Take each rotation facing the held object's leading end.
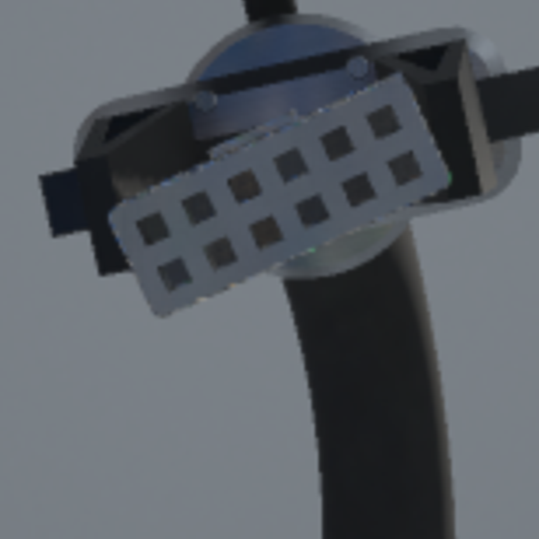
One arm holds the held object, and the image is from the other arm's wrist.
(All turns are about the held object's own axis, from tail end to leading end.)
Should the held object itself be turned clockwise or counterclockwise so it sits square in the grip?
Clockwise
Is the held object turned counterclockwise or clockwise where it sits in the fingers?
Counterclockwise
